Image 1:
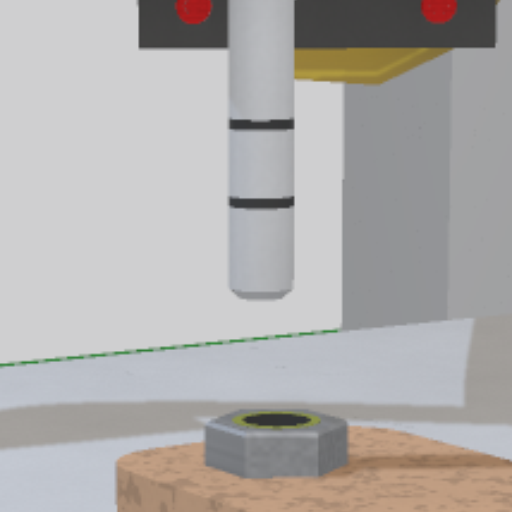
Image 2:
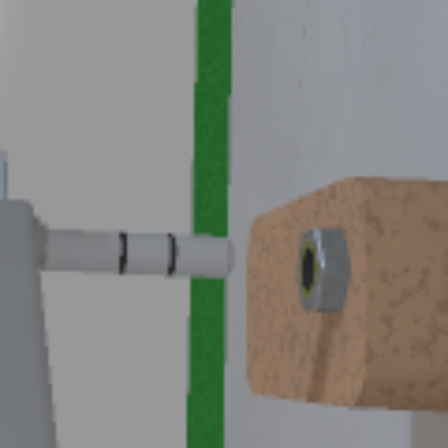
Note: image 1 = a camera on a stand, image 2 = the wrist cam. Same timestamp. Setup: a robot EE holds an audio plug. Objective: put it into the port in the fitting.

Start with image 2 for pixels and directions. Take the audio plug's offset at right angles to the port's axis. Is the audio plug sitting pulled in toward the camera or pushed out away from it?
Pulled in toward the camera, 0.9 mm.
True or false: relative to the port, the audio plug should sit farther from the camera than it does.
True
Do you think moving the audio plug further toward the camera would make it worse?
Yes
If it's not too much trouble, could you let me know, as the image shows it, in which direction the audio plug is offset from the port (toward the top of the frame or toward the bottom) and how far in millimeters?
Toward the top of the frame, 1.3 mm
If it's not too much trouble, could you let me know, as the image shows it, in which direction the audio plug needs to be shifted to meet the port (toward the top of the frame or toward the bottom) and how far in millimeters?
Toward the bottom of the frame, 1.3 mm
